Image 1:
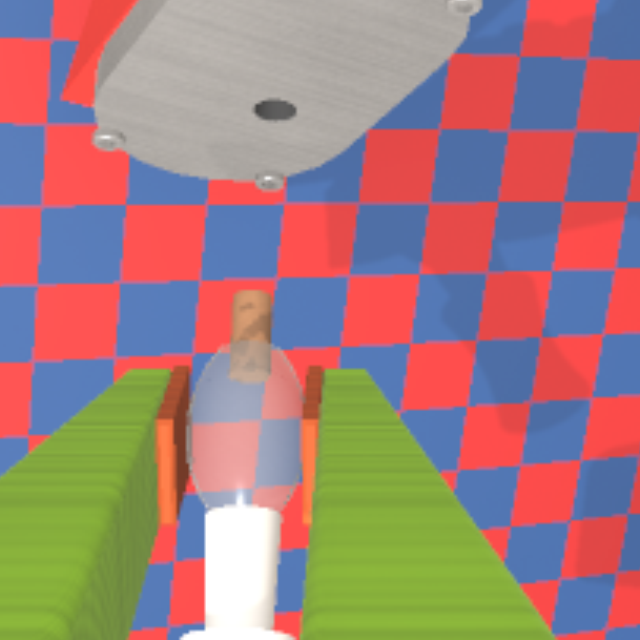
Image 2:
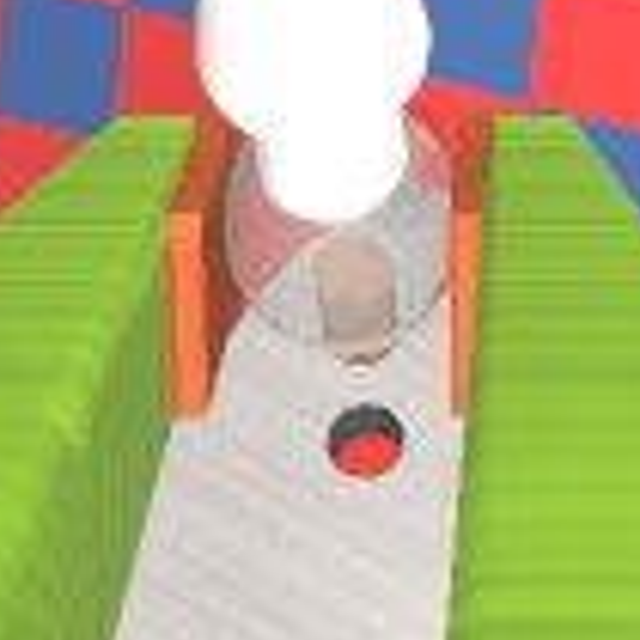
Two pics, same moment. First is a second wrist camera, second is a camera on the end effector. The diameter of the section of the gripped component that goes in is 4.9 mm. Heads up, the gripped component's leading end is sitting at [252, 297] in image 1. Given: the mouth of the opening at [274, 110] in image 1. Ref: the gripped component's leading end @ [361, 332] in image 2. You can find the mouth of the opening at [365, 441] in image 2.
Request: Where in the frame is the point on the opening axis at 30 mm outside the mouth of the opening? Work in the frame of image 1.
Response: [267, 320]
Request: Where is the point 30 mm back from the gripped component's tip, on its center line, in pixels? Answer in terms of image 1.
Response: [242, 543]
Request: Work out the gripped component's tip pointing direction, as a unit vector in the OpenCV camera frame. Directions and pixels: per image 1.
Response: [0.00, -0.88, 0.48]
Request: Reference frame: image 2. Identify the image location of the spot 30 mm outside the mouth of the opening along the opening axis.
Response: [336, 279]
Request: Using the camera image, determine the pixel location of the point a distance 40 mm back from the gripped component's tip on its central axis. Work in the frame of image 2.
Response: [313, 44]
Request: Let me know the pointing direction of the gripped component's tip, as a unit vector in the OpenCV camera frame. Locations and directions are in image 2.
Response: [0.00, 0.56, 0.83]
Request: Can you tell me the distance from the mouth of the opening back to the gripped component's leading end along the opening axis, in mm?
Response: 28.1 mm
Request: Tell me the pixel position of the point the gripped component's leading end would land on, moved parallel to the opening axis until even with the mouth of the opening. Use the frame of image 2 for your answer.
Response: [386, 479]
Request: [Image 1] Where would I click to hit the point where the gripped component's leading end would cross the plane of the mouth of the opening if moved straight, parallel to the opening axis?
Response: [261, 99]
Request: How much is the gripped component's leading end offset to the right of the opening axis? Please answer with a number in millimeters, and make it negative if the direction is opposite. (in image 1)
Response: -1.9
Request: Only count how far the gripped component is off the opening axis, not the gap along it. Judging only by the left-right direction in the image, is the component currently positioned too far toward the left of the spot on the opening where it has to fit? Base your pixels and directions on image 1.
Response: Yes
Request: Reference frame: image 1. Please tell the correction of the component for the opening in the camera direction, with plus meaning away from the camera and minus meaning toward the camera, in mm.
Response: +2.7 mm
